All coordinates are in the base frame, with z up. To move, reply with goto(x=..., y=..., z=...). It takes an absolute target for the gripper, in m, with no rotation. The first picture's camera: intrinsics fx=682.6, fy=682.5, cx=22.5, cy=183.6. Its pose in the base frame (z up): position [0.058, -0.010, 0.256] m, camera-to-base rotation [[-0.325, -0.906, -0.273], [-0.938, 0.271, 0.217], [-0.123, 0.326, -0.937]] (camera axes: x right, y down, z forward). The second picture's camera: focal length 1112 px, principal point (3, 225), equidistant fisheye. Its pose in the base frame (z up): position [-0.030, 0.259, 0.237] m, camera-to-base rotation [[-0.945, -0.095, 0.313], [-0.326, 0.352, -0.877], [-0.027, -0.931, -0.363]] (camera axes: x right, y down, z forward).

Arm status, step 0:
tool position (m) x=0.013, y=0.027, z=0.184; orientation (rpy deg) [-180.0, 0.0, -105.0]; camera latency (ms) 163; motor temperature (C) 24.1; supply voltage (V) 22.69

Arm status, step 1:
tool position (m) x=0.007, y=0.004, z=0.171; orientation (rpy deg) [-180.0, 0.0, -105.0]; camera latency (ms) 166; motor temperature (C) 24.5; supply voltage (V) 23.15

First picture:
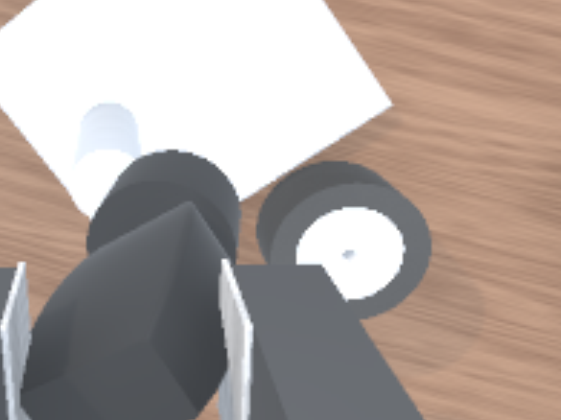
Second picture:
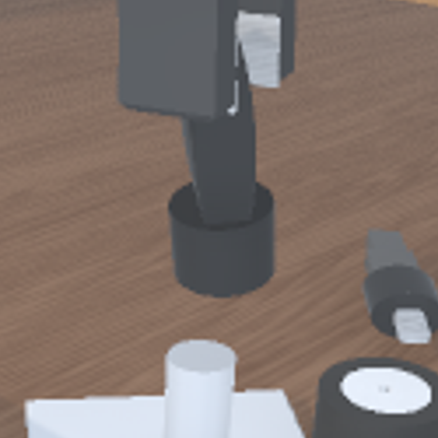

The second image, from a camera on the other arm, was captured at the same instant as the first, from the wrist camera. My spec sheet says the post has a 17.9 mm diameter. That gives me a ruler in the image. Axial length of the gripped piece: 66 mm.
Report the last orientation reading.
[-180.0, 0.0, -105.0]
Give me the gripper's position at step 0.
x=0.013, y=0.027, z=0.184
